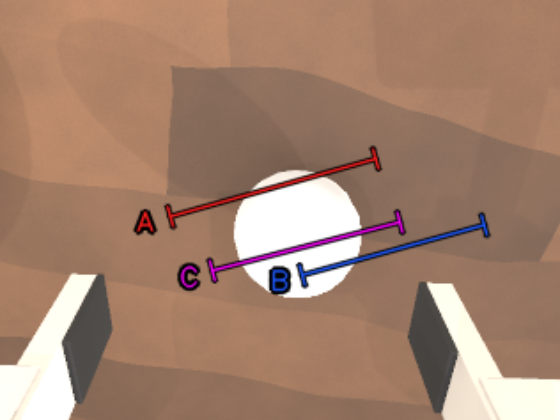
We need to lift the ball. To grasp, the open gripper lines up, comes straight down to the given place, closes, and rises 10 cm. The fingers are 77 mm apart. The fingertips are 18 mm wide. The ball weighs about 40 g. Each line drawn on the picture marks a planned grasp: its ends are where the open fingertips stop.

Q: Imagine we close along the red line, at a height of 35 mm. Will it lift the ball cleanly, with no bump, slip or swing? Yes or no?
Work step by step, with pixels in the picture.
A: Open fingertips: (170, 216) and (375, 158)
Way in: clear.
The fingers overlap it by 7 mm from their tips.
They meet a corner or a slope.
That's too steep for friction to hold.
Answer: No
